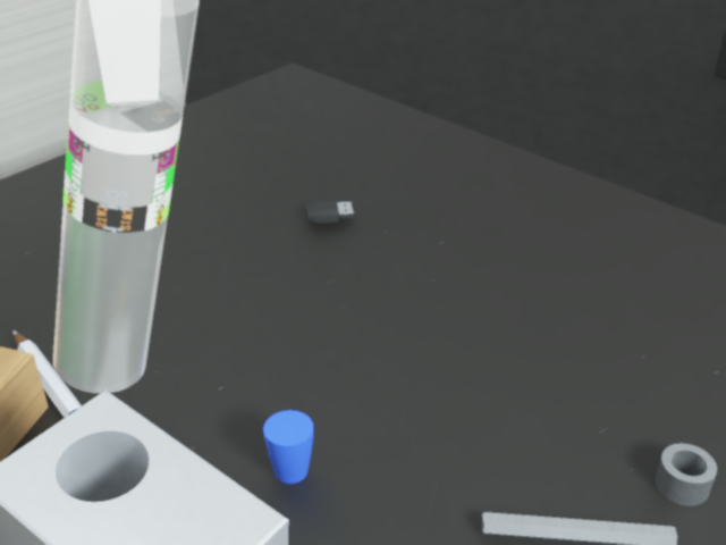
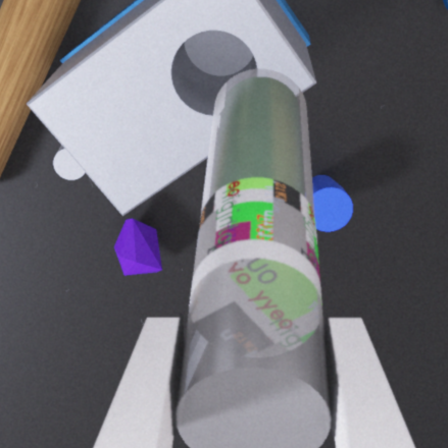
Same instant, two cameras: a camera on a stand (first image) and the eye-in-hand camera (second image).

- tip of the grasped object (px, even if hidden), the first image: [99, 363]
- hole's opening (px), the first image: [102, 465]
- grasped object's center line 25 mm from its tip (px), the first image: [106, 303]
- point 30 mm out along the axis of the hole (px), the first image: [91, 400]
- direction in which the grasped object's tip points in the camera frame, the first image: [-0.24, 0.79, 0.57]
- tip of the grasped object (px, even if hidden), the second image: [260, 110]
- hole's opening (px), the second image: [214, 73]
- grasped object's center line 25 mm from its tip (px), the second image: [259, 151]
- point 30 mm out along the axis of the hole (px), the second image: [209, 98]
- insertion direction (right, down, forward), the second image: [0.02, -0.43, 0.90]
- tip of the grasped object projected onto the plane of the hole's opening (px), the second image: [259, 84]
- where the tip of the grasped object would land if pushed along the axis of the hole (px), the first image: [110, 428]

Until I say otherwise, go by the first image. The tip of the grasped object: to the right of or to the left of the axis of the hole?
right

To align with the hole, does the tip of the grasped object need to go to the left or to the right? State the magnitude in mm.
4.3 mm left

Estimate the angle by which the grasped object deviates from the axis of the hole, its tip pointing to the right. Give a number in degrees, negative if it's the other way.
-11

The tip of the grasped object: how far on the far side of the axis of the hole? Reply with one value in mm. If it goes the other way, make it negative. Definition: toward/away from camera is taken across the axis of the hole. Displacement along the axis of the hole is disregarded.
15.3

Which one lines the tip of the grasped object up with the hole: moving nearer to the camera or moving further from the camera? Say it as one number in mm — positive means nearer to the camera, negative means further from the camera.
15.3

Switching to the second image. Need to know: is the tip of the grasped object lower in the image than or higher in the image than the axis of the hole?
lower

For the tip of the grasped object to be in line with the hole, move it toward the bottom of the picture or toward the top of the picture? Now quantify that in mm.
3.5 mm up

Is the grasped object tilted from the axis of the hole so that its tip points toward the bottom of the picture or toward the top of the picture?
up

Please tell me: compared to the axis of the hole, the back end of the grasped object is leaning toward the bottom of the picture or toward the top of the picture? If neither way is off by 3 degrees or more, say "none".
down

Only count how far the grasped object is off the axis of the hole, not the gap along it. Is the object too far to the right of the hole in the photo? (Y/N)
Y

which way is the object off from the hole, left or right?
right
